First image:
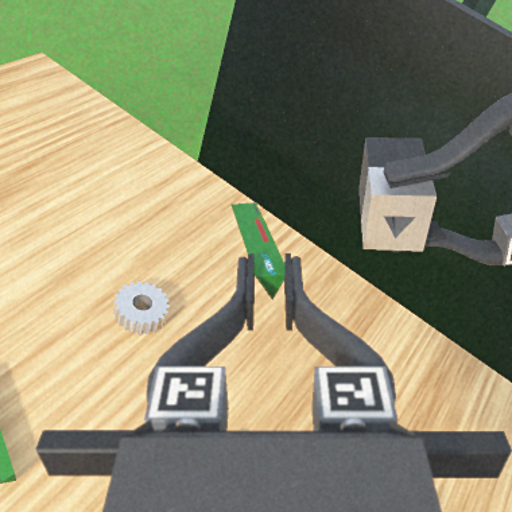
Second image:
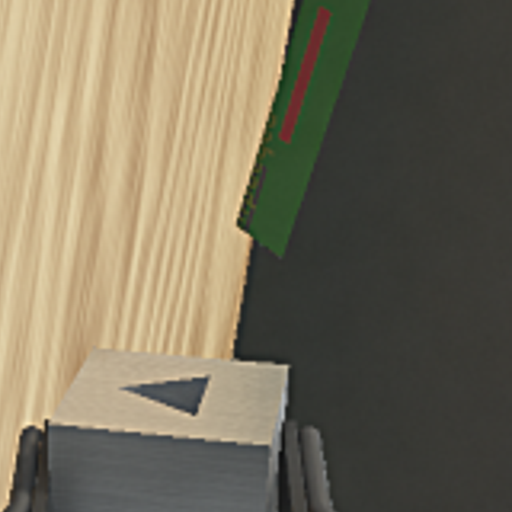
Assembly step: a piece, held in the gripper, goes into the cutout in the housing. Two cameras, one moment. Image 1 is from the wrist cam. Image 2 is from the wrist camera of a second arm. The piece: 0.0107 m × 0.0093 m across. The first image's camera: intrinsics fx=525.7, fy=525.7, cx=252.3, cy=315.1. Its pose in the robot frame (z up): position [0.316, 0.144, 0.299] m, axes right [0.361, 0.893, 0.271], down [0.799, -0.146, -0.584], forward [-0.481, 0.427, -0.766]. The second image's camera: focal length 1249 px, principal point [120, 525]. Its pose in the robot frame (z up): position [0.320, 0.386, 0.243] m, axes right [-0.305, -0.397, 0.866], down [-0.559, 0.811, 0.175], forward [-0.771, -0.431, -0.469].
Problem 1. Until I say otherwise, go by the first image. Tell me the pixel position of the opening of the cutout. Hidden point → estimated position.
[398, 224]

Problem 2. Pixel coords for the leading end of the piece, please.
[243, 210]

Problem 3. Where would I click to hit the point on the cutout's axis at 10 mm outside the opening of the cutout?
[400, 238]

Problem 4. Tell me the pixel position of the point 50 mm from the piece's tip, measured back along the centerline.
[263, 261]

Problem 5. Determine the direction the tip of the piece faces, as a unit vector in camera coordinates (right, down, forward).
[-0.15, -0.52, 0.84]

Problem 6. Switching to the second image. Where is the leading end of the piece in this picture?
[268, 237]

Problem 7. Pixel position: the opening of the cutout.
[174, 392]

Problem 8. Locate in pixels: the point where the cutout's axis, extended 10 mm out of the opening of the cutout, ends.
[177, 320]

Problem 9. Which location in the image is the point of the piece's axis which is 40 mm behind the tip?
[341, 15]

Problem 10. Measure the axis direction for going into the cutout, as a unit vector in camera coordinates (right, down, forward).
[-0.01, 0.87, 0.50]

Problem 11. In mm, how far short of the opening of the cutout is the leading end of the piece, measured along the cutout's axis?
2.0 mm

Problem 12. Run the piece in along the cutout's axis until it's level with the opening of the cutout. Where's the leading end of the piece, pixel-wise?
[267, 248]

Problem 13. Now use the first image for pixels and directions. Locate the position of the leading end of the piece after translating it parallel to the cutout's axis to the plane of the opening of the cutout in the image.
[244, 207]

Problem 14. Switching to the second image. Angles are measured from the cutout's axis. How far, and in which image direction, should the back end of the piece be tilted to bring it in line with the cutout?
12° to the left

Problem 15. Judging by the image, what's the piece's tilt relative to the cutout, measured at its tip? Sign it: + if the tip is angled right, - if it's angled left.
-12°

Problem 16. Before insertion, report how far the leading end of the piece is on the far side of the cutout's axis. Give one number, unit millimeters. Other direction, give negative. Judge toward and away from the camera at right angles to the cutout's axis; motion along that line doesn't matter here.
63.8

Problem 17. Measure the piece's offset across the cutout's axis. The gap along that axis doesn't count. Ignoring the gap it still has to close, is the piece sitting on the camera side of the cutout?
No

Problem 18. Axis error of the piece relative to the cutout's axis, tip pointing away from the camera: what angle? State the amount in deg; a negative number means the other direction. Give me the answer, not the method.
16

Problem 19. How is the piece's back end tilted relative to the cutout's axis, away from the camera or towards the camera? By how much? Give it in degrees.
towards, 16 degrees

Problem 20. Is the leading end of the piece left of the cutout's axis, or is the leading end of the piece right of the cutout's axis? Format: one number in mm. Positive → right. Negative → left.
12.6

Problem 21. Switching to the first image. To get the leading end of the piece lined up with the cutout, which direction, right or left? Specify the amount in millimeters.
right, 64.4 mm

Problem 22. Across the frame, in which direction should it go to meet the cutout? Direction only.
right
